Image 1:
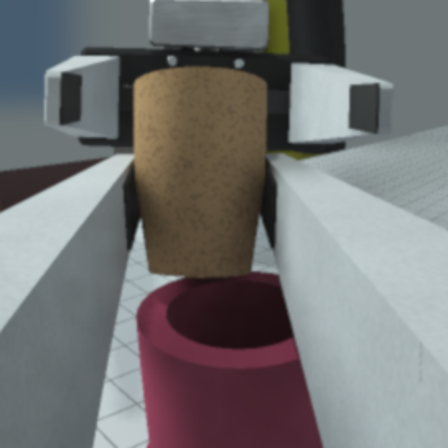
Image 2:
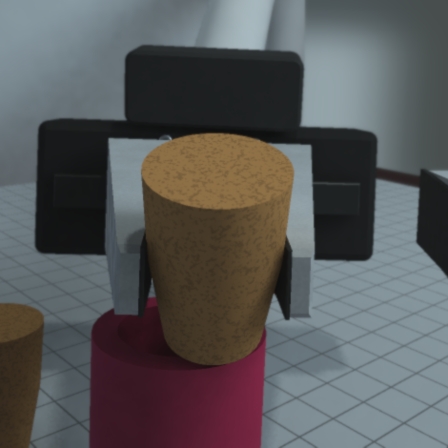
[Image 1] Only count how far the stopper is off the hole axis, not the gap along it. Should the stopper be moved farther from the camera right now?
No
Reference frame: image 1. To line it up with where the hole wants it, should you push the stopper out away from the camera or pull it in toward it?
Pull in
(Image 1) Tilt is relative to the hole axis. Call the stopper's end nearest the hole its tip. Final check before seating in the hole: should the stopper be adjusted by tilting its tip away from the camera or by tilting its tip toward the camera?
It should be adjusted by tilting its tip 18.6° away from the camera.
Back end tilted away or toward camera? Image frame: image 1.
away
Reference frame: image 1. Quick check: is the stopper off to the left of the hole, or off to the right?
It's off to the left.
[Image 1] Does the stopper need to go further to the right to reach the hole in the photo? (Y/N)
Y
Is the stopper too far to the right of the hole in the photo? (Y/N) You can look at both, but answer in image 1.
N
